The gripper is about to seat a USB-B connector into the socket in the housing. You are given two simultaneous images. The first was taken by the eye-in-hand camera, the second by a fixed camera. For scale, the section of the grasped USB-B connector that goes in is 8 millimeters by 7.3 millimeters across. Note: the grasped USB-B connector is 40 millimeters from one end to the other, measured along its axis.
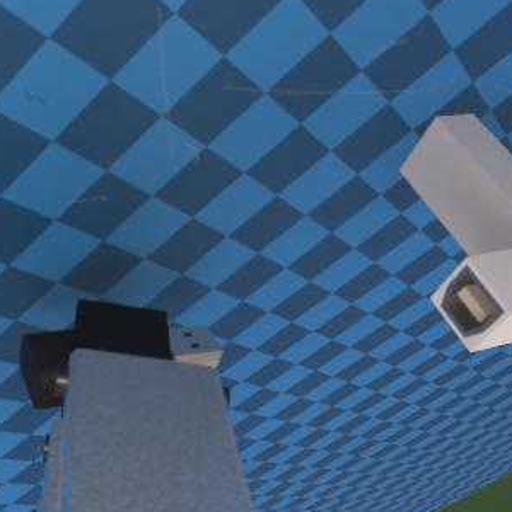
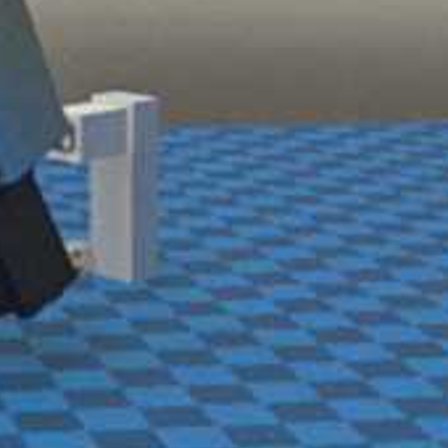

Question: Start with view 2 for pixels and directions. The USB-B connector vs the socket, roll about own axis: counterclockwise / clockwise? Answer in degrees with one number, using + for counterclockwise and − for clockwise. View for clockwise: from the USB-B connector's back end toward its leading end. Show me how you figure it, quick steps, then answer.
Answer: Across its leading end, its midline runs from (81, 240) to (88, 274)
Matched to the socket, that would run from (84, 240) to (85, 273)
So it's rolled about 13° counterclockwise
Answer: 13

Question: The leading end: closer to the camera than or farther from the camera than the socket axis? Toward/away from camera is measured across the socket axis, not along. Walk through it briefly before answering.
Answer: View 2: leading end at (85, 257), socket at (64, 135)
View 1: leading end at (210, 350), socket at (468, 305)
Let g be the gap along the axis, d the offset away from view 2's camera, and s the offset downward in view 2
s ≈ 29.9 mm
In view 2 it looks 0.1 mm out along the axis: 0.71 g + 0.71 d - 0.03 s = 0.1
In view 1 it looks 49.4 mm out along the axis: 0.68 g - 0.52 d + 0.52 s = 49.4
Solving: g = 28.8 mm, d = -27.4 mm
Answer: Closer

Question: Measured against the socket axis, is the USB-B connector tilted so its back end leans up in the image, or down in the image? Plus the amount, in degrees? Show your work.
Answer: Leading end at (85, 257)
10 mm back along its center line: (54, 266)
If it were straight, that would be at (55, 263)
The difference has a component of 2.1 px down in the image
At about 4.39 px/mm, that's 2.1 / 4.39 = 0.5 mm
Its back end leans asin(0.5 / 10) = 3° that way, so its leading end points up in the image
Answer: Down, 3°
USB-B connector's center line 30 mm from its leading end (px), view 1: (77, 365)
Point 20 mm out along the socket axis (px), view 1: (378, 324)
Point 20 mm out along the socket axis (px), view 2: (8, 145)
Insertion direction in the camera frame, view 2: [0.75, -0.04, 0.66]
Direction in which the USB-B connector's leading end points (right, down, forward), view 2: [0.78, -0.10, 0.62]
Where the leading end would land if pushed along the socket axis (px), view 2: (166, 238)
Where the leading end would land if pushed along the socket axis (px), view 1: (321, 327)
